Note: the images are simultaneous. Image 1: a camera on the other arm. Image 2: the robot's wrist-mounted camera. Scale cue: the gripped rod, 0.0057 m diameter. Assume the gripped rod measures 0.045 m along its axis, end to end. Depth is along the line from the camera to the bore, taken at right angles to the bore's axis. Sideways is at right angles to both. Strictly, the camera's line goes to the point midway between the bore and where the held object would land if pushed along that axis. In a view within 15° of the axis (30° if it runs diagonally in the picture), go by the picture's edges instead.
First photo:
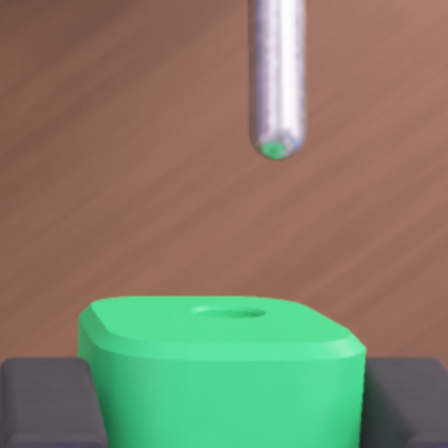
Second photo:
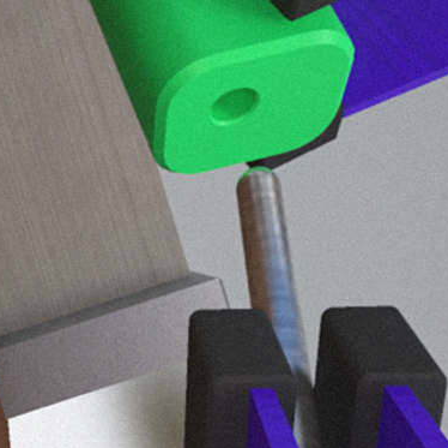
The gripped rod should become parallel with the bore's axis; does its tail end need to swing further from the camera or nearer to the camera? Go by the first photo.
Nearer
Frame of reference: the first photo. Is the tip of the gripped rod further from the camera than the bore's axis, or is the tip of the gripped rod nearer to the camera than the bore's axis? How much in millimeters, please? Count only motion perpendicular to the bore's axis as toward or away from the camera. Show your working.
The first photo: tip at [278, 159], bore at [228, 311]
The second photo: tip at [256, 172], bore at [234, 106]
Let g be the gap along the axis, d the offset away from the first photo's camera, and s the offset to the right in the first photo
s ≈ 4.1 mm
In the first photo it looks 15.3 mm out along the axis: 0.99 g + 0.16 d = 15.3
In the second photo it looks -1.0 mm across the axis (right is positive): -0.8 d + 0.6 s = -1.0
Solving: g = 14.8 mm, d = 4.3 mm
Answer: Further, 4.3 mm
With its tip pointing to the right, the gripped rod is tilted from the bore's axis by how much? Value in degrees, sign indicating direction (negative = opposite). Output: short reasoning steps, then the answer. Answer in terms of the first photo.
Tip at [278, 159]
10 mm back along its center line: [277, 61]
If it were straight, that would be at [283, 56]
The difference has a component of 5.7 px to the left
At about 10.4 px/mm, that's 5.7 / 10.4 = 0.5 mm
Its tail end leans asin(0.5 / 10) = 3° that way, so its tip points to the right
Answer: 3
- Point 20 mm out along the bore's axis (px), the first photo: [237, 107]
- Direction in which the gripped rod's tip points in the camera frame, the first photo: [-0.01, 1.00, -0.06]
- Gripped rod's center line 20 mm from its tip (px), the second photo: [275, 308]
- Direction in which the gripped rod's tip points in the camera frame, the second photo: [-0.02, -0.86, 0.51]
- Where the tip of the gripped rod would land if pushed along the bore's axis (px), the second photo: [216, 86]
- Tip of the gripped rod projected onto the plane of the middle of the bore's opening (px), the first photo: [270, 306]
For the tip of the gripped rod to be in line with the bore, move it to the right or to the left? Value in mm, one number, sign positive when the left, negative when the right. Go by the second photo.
-1.1
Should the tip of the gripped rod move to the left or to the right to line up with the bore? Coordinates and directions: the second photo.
Right
